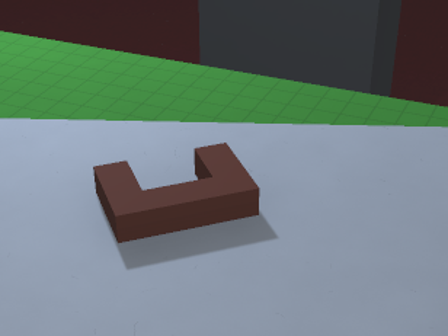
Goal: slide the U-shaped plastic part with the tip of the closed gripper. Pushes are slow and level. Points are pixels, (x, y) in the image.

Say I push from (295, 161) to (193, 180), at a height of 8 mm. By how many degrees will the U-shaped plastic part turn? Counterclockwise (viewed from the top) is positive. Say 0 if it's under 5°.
15
